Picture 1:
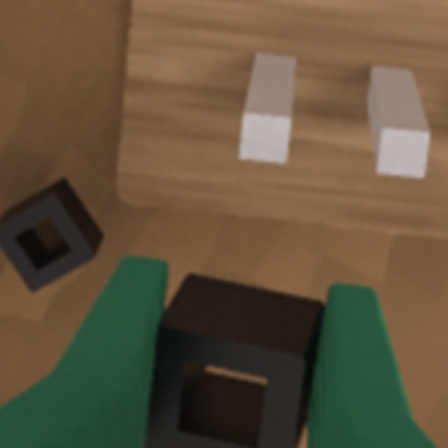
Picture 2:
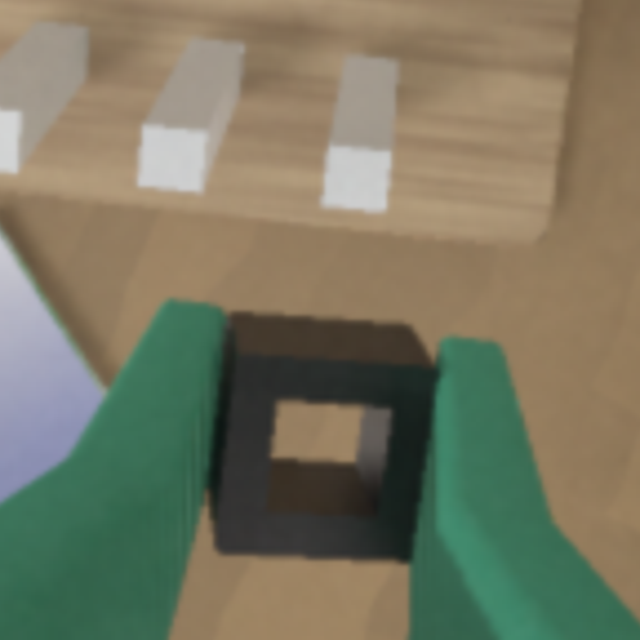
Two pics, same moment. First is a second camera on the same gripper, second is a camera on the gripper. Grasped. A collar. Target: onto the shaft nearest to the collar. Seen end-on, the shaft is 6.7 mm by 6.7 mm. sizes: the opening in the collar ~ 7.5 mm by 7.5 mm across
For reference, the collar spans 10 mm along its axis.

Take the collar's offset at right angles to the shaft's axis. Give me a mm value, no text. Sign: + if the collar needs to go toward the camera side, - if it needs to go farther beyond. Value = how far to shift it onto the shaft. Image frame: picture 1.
3

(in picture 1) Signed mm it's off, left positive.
-1 mm

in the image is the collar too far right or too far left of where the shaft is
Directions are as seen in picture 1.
too far right

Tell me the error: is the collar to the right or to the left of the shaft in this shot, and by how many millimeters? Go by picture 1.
To the right, 1 millimeter

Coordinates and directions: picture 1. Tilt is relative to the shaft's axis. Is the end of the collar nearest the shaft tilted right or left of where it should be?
right

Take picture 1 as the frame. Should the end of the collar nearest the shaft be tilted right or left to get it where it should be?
left

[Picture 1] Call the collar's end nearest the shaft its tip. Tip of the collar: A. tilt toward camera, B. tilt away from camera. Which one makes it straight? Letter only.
B
